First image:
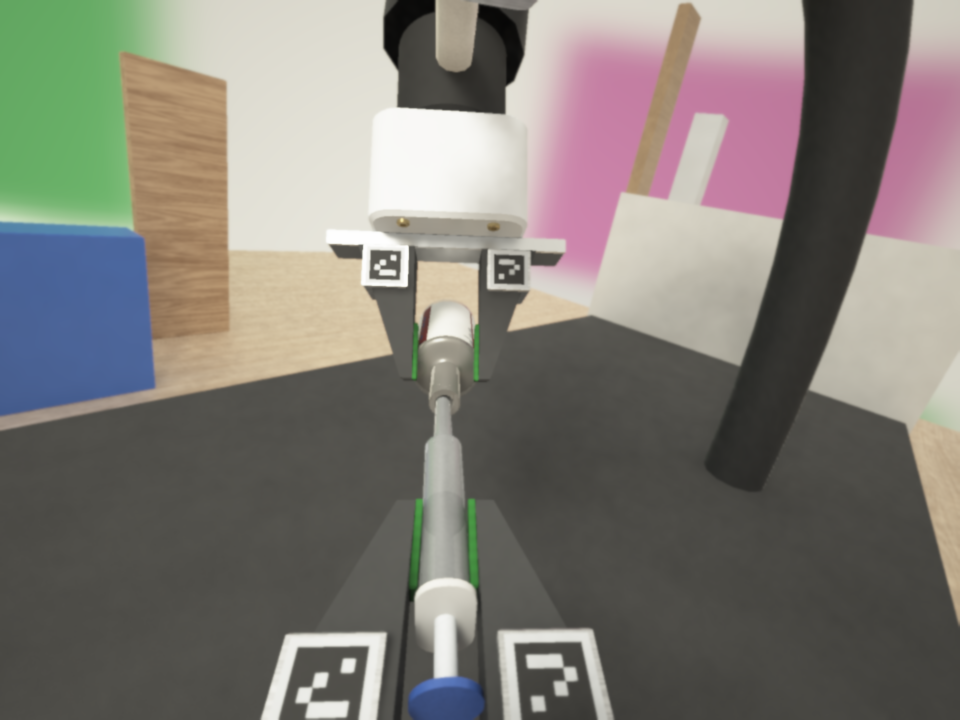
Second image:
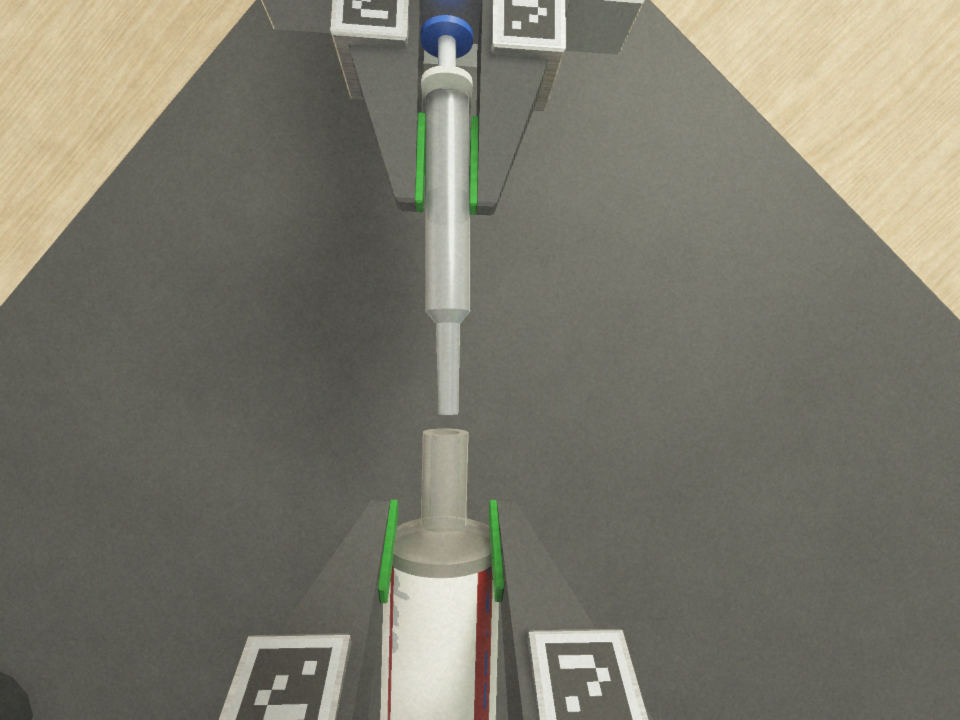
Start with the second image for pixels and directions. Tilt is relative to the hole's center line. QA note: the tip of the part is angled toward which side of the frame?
Right
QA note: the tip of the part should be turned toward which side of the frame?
Left
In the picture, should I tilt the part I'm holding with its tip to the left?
Yes
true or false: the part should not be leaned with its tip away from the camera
false
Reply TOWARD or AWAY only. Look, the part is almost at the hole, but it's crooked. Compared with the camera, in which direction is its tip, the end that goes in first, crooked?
TOWARD
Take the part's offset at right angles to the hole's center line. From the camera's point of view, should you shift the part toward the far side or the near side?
The far side
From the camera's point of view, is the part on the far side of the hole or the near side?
The near side
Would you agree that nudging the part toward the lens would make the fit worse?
Yes
